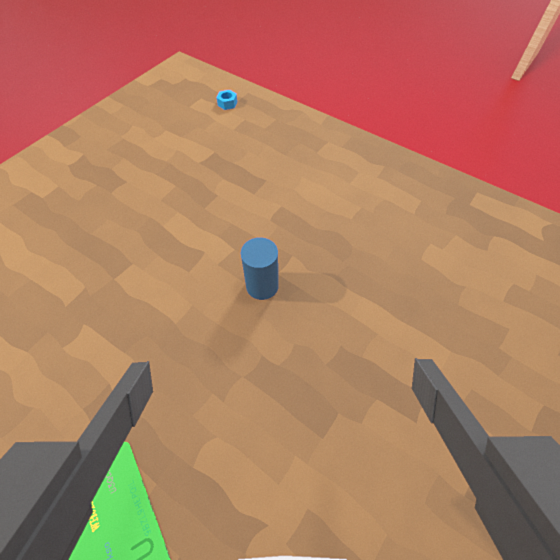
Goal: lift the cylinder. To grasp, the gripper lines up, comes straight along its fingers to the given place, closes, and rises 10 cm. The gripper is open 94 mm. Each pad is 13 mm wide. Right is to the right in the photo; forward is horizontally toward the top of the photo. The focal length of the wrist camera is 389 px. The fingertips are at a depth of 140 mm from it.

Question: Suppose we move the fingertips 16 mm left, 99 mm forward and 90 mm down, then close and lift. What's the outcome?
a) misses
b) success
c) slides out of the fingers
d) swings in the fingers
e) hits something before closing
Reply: c
